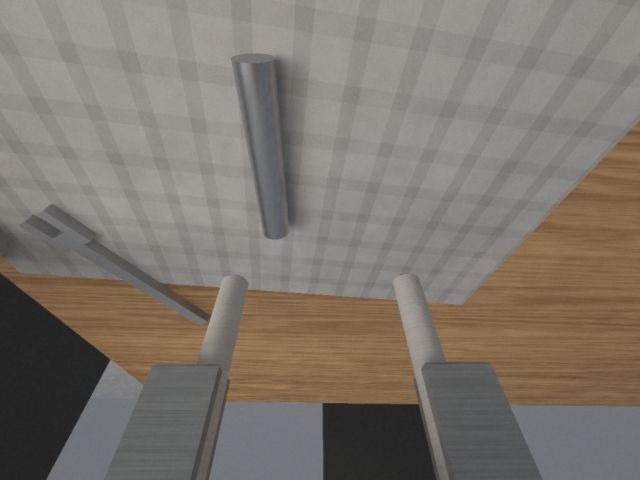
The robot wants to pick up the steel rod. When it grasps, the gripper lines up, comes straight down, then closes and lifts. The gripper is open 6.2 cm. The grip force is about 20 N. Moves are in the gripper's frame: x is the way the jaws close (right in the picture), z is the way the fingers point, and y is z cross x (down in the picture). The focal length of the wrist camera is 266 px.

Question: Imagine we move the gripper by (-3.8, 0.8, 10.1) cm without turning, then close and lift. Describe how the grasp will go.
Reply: It slips out of the fingers as they lift.

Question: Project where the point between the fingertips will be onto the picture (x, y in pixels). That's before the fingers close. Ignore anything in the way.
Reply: (266, 172)

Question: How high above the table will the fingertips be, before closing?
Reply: 2.0 cm

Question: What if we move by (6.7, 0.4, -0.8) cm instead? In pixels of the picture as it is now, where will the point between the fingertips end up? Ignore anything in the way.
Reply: (480, 297)

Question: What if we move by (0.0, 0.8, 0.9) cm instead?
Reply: (320, 273)

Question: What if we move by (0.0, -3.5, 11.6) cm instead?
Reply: (319, 101)

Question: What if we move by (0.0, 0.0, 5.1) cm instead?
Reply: (319, 206)

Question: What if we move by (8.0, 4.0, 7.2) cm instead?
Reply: (430, 230)

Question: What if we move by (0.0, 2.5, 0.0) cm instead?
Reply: (321, 308)

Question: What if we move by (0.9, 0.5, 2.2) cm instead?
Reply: (338, 249)

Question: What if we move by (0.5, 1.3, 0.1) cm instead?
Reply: (331, 292)
